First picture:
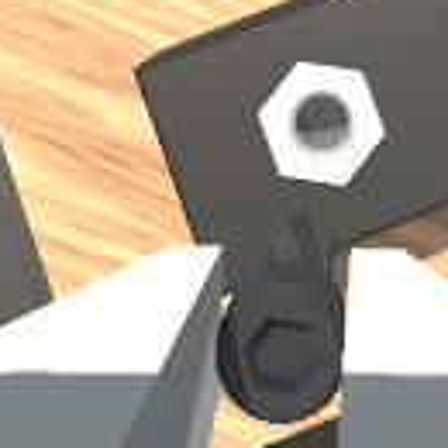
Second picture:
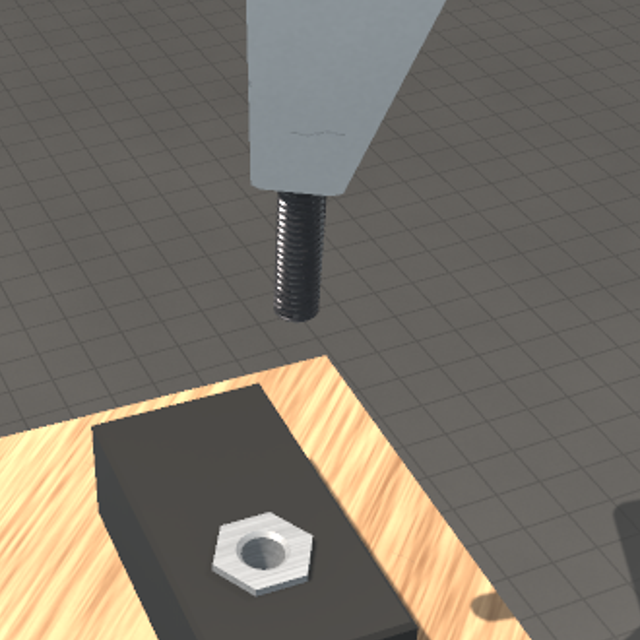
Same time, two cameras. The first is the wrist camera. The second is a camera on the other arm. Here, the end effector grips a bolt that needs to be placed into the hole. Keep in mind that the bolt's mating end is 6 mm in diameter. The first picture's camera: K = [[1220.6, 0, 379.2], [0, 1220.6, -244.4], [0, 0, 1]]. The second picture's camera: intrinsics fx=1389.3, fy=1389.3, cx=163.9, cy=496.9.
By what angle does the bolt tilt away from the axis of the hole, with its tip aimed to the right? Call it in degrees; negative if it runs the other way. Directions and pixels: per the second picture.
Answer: 0
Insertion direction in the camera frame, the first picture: [-0.01, 0.12, 0.99]
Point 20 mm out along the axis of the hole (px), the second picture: [266, 451]
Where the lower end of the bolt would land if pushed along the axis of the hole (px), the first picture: [323, 148]
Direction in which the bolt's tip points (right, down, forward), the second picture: [0.02, 0.72, 0.70]
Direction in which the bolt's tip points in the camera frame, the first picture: [-0.01, 0.12, 0.99]

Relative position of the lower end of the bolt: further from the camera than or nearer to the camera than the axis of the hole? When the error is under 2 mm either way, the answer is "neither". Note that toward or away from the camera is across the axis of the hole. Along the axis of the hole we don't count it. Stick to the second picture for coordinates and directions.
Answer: neither
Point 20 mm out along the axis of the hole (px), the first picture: [313, 156]
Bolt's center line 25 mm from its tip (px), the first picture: [282, 348]

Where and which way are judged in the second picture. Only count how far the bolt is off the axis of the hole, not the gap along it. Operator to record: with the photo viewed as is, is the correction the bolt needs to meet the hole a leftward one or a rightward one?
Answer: Leftward

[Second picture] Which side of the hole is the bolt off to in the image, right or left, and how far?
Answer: Right, 3 mm
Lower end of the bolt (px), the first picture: [303, 247]
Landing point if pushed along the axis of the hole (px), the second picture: [283, 548]
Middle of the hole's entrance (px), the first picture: [321, 123]
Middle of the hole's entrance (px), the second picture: [263, 550]
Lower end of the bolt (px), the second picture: [296, 309]
